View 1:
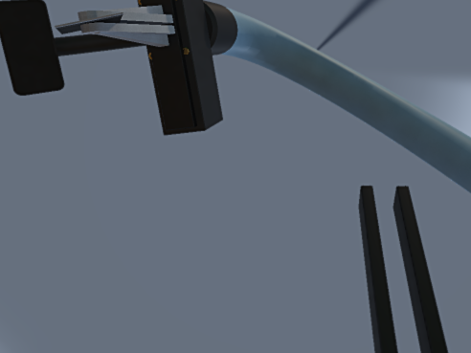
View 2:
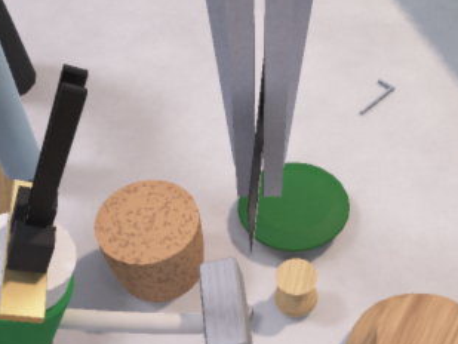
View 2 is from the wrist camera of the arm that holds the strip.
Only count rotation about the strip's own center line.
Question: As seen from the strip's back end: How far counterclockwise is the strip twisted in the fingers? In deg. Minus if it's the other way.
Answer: -5.8
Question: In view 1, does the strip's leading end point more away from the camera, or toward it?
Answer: Toward
